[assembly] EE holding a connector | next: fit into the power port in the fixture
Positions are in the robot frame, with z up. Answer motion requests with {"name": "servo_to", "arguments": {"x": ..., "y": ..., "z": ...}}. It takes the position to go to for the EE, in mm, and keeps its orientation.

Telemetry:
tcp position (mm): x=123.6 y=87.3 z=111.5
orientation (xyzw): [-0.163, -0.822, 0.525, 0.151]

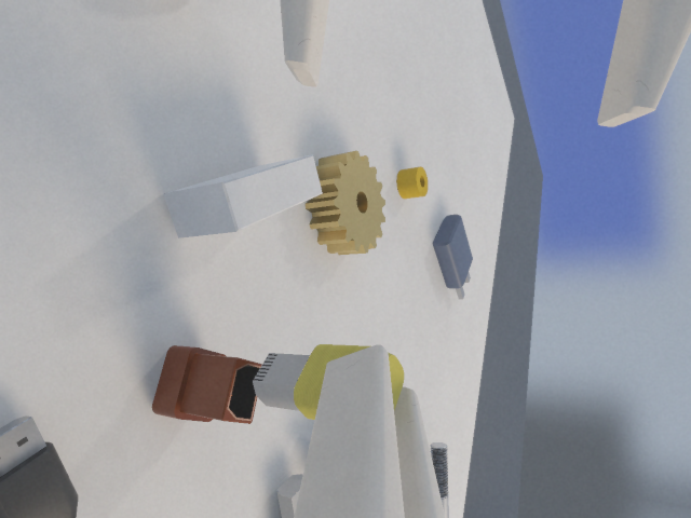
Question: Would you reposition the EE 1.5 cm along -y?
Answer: {"name": "servo_to", "arguments": {"x": 123.6, "y": 72.3, "z": 111.5}}
